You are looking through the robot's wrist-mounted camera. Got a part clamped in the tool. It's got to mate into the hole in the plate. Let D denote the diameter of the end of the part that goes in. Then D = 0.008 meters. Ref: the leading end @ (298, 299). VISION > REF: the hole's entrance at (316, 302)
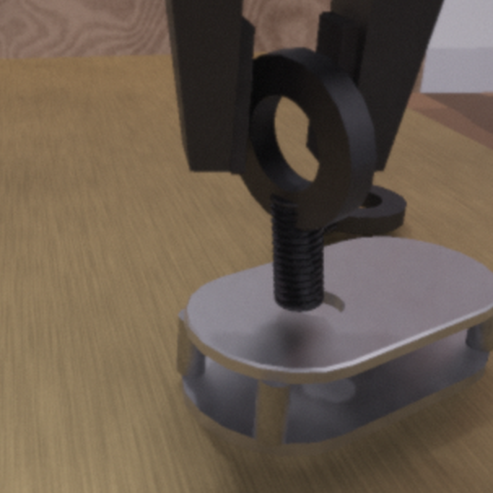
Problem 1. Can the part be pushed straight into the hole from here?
No. Swing the part's tail end 6 degrees to the right and 5 degrees further from the camera, pivoting on its leading end. Shift the part 3 mm to the right and 5 mm further from the camera. Then guide it straight in.

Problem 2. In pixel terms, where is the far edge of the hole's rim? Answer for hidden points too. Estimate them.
(317, 289)

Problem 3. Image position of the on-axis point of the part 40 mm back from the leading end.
(293, 51)

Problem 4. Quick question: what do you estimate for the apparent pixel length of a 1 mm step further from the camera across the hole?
2.9

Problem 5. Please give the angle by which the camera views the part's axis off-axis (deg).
57 degrees

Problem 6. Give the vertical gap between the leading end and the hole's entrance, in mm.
3 mm

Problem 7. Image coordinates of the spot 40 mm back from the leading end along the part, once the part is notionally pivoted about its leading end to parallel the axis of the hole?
(325, 46)

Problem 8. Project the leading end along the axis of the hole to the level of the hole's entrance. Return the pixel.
(297, 315)
